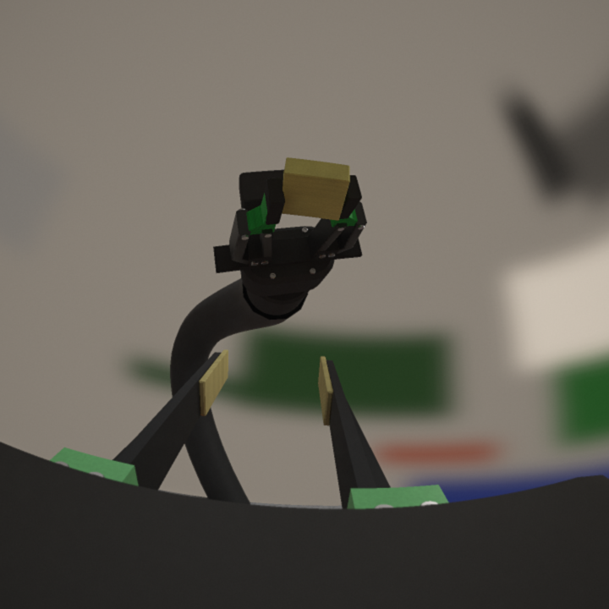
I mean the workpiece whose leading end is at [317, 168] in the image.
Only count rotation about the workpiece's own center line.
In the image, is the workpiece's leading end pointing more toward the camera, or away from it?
Toward
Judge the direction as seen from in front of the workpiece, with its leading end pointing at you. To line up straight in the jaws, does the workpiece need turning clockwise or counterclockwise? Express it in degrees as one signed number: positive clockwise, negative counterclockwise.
-16
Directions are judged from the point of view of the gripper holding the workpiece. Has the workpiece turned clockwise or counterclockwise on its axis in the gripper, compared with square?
Counterclockwise
